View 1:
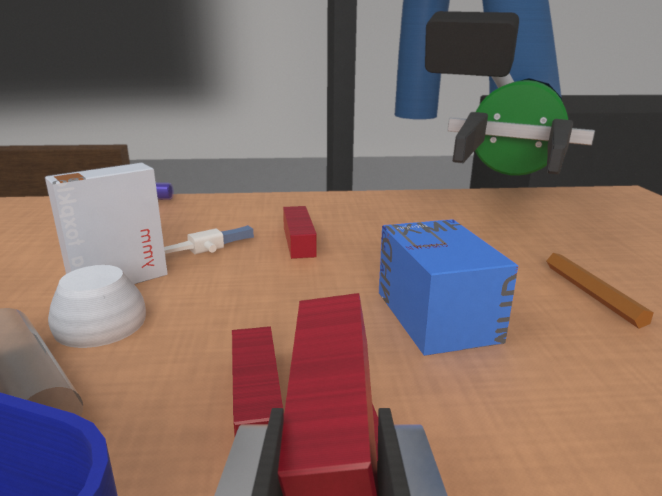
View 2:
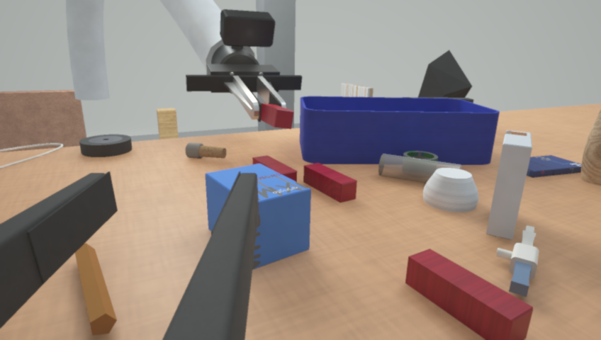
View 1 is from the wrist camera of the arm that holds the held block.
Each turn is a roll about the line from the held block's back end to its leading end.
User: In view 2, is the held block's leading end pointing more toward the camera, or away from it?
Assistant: toward
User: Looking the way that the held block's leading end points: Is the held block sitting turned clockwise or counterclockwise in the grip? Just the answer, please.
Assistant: counterclockwise
